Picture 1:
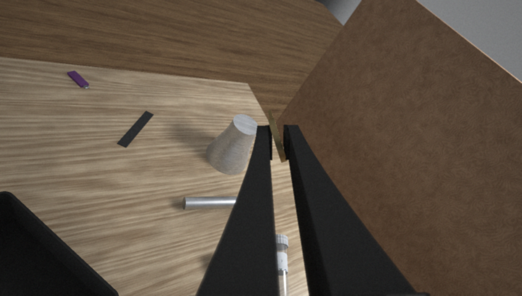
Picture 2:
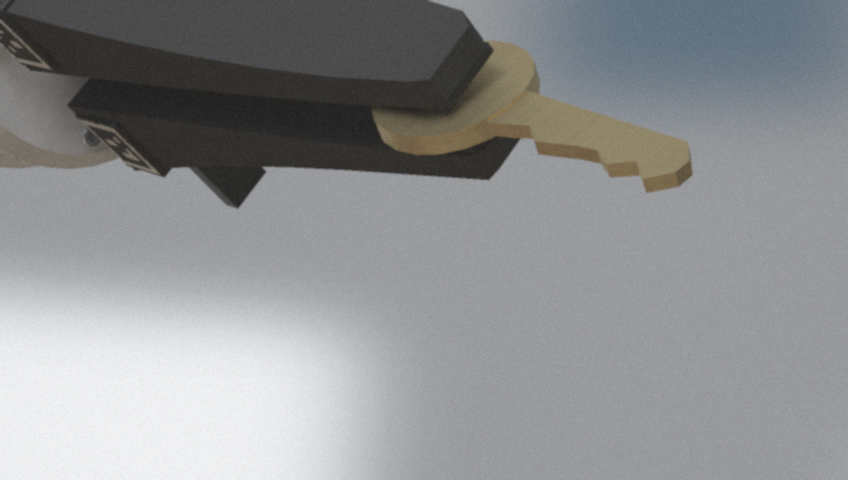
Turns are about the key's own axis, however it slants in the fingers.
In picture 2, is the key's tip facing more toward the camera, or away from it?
toward
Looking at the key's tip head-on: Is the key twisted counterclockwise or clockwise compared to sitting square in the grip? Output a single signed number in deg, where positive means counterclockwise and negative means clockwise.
-16.5
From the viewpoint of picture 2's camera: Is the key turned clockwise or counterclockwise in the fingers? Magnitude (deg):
clockwise, 16.5 degrees
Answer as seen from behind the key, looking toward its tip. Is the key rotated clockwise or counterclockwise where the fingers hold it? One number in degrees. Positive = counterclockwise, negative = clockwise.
16.5
